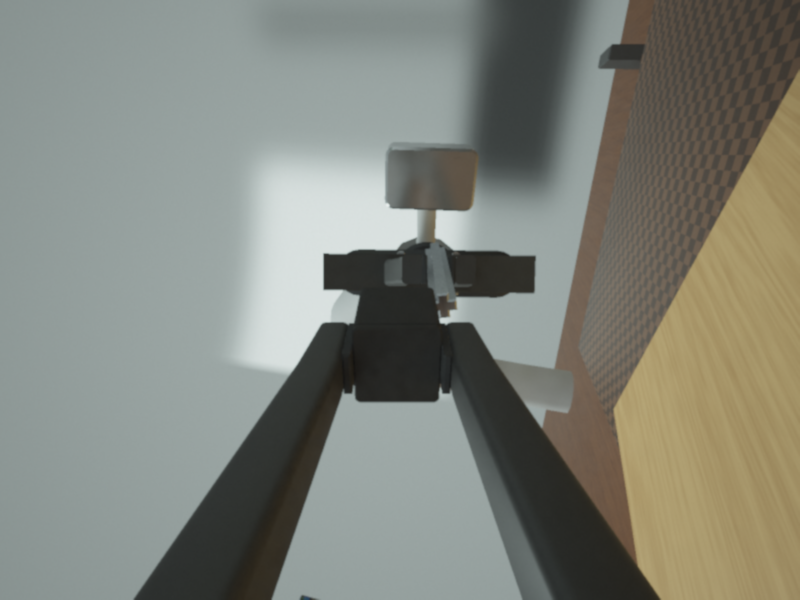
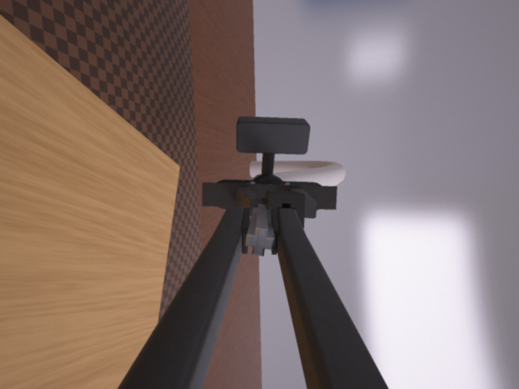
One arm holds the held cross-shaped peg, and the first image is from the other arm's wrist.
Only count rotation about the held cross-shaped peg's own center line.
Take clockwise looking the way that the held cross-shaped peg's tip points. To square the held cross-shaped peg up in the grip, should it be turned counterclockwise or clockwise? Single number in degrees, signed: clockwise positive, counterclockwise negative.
-7
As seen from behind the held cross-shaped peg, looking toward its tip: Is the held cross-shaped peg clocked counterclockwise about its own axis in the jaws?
no
